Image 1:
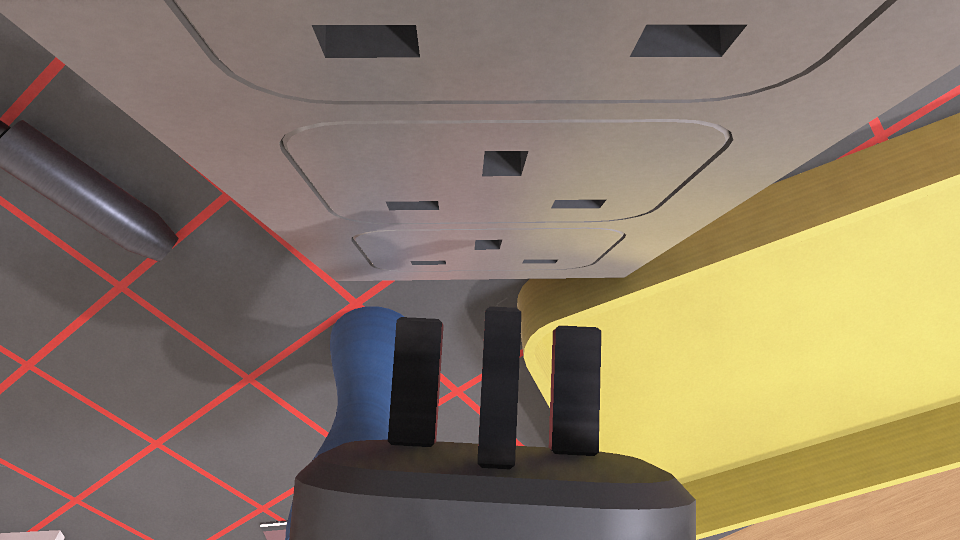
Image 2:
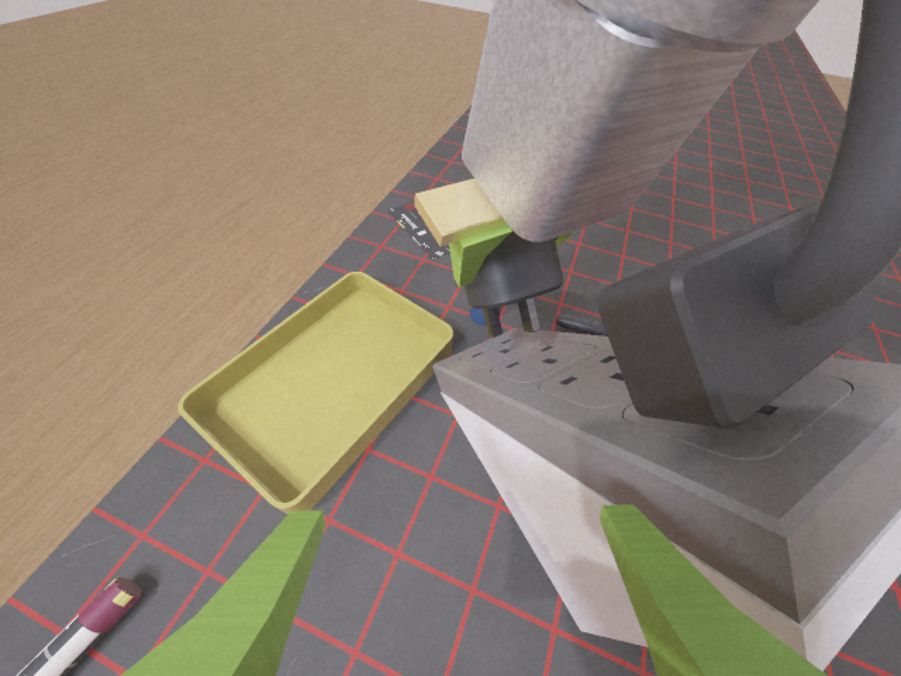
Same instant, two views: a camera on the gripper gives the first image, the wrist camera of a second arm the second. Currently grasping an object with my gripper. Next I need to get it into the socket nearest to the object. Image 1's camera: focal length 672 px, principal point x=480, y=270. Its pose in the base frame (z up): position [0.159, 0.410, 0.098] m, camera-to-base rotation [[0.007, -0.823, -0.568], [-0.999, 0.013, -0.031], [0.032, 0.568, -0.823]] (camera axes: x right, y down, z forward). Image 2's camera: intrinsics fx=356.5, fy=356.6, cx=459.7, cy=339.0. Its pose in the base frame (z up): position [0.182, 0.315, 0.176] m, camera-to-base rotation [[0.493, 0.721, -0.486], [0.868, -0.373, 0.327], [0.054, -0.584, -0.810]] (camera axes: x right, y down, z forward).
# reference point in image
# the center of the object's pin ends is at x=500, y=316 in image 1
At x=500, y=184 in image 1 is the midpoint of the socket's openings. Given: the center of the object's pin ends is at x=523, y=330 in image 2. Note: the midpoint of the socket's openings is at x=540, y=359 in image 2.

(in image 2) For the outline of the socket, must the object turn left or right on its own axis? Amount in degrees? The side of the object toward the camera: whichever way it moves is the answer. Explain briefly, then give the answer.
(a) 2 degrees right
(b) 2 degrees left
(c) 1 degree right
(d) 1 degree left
Across its tip, its midline runs from x=500, y=339 to x=545, y=322
Matched to the socket, that would run from x=500, y=338 to x=545, y=322
So it's rolled about 2° right
Final answer: b
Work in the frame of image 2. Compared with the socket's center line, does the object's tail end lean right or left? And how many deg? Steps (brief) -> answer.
Tip at x=523, y=330
30 mm back along its center line: x=510, y=273
If it were straight, that would be at x=506, y=274
The difference has a component of 3.7 px right
At about 2.04 px/mm, that's 3.7 / 2.04 = 1.8 mm
Its tail end leans asin(1.8 / 30) = 3° that way, so its tip points left
Final answer: 3 degrees right
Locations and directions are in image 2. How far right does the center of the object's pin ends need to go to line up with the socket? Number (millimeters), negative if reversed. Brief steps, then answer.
Tip at x=523, y=330, socket at x=540, y=359
Gap along the axis ≈ 15.1 mm
Pushed straight in, it lands at x=531, y=357
Its miss has a component of 8.1 px left
Scale that way ≈ 1.98 px/mm
Offset = 8.1 / 1.98 = 4.1 mm
Final answer: 4.1
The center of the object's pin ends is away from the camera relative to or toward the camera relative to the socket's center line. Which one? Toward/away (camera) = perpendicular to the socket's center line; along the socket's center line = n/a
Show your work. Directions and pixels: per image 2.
Image 2: tip at x=523, y=330, socket at x=540, y=359
Image 1: tip at x=500, y=316, socket at x=500, y=184
Let g be the gap along the axis, d the offset away from image 2's camera, and s the offset to the right in image 2
s ≈ -4.1 mm
In image 2 it looks 16.4 mm out along the axis: 0.95 g + 0.33 d = 16.4
In image 1 it looks -0.3 mm across the axis (right is positive): -0.56 d - 0.83 s = -0.3
Solving: g = 15.0 mm, d = 6.6 mm
Final answer: Away
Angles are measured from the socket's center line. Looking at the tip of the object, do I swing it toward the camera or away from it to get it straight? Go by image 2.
Away
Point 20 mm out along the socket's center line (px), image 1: x=503, y=353
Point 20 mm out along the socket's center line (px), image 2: x=529, y=321
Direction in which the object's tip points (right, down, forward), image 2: [0.26, 0.95, 0.19]
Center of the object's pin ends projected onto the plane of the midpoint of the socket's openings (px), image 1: x=498, y=201
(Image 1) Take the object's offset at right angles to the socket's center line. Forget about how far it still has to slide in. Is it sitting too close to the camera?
No
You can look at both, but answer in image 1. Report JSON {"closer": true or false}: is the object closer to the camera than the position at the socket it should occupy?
{"closer": false}
